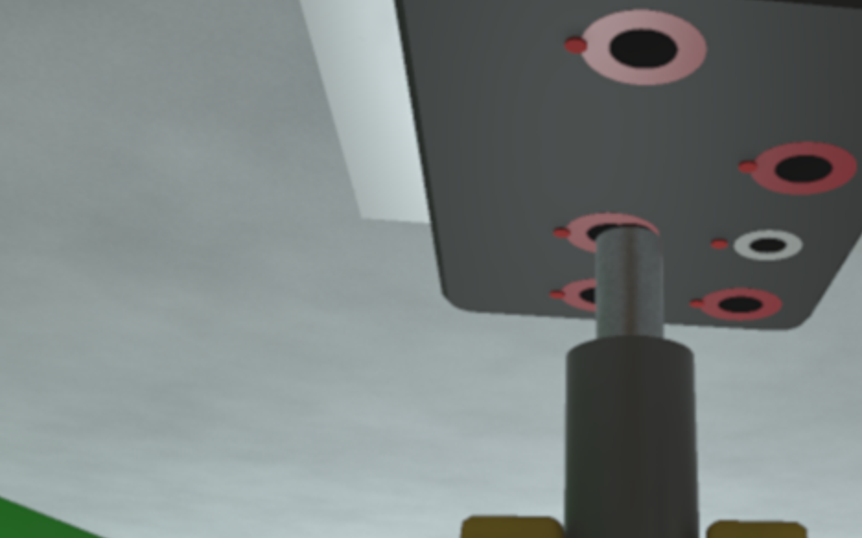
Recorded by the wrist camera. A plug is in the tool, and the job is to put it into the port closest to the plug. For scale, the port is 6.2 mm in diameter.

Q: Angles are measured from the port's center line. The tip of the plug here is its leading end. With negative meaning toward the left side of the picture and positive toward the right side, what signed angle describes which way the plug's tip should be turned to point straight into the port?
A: +2°
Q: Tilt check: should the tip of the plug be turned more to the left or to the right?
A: right
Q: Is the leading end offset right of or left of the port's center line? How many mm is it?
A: 0.7 mm left
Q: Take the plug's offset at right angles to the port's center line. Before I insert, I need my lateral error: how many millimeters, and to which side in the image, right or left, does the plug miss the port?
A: 0.7 mm, left
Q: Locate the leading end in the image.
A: (628, 233)
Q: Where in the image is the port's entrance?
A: (643, 48)
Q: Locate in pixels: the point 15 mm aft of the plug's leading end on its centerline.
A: (630, 406)
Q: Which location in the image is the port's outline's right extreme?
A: (678, 50)
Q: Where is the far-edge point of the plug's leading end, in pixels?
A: (628, 243)
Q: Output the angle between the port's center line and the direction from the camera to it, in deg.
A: 55
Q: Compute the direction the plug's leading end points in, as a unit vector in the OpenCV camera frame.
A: [-0.02, -0.94, 0.35]
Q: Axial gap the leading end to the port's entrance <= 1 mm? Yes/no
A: no
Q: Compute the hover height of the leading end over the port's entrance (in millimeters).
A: 17.9
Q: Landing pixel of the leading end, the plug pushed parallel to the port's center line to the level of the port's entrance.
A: (635, 49)
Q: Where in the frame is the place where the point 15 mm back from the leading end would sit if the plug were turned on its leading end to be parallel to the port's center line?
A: (622, 406)
